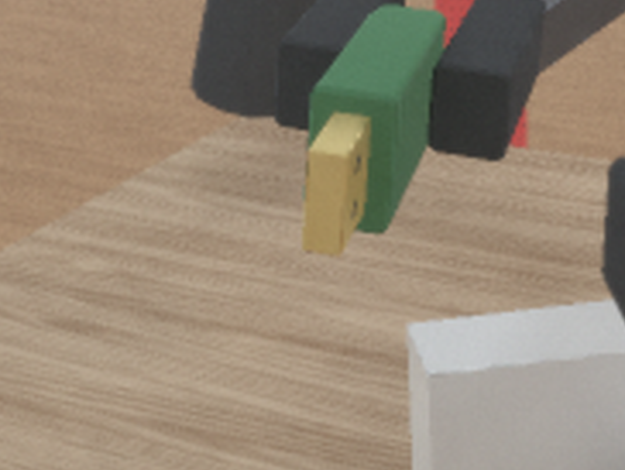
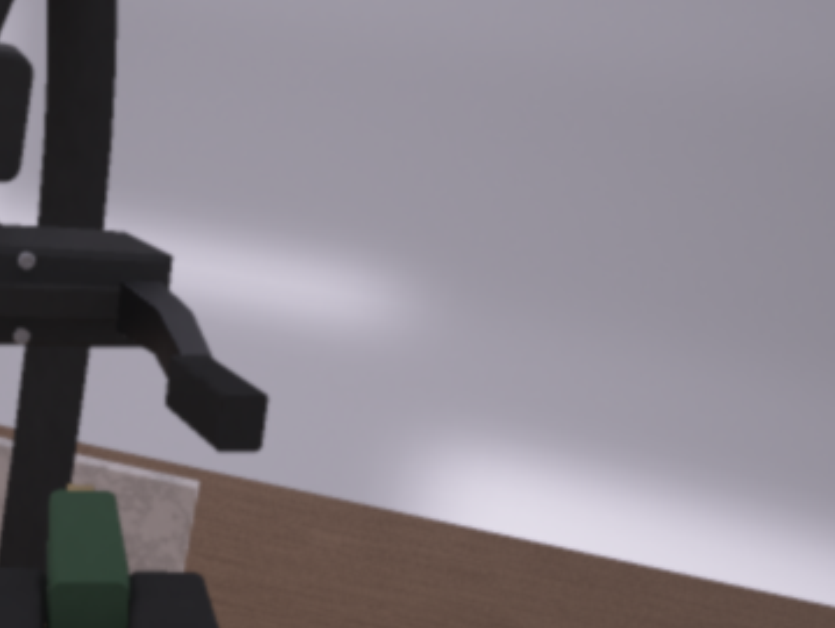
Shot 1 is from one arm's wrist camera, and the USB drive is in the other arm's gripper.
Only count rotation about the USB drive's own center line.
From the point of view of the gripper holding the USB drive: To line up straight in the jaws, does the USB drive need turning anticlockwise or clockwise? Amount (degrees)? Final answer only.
0 degrees
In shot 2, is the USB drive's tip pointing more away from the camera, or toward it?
away
